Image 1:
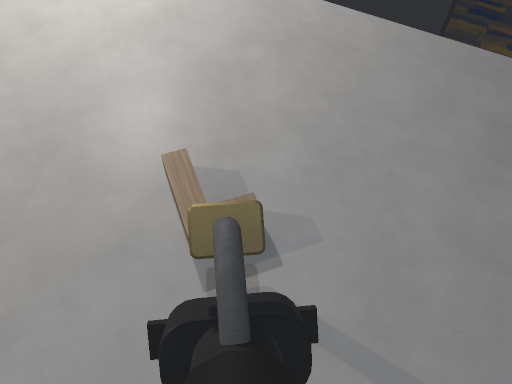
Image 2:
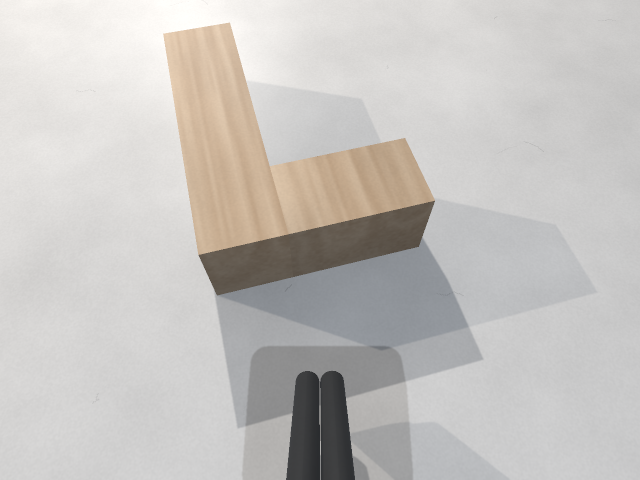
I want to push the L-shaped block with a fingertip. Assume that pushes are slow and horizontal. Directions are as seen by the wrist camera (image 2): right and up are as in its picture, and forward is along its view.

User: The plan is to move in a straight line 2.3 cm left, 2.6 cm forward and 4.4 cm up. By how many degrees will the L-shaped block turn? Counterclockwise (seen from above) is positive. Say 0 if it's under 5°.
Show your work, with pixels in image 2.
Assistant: The push goes from (319, 393) to (247, 223).
In image 2, it goes mostly up.
The center of mass is at (260, 165). Projected to the push's height, it's at (261, 171).
The push's line passes left of the center of mass.
Pushing up, left of the center of mass, turns it clockwise.
Answer: -10
